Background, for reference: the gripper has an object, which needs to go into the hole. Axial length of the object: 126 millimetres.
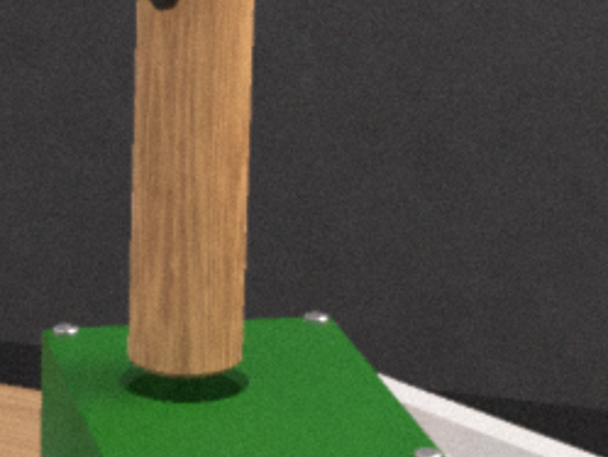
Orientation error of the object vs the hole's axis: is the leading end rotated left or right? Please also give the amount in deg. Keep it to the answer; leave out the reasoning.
0°

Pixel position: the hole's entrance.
x=184, y=380

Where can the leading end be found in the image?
x=185, y=361

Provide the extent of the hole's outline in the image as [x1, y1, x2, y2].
[127, 362, 241, 400]

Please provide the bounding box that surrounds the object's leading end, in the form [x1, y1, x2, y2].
[135, 345, 234, 378]

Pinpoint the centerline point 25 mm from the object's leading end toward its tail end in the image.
x=187, y=266

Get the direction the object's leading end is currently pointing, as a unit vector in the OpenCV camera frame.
[-0.04, 0.99, 0.16]

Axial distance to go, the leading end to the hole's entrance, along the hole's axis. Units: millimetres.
5.1 mm

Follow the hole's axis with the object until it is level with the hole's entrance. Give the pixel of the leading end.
x=184, y=380
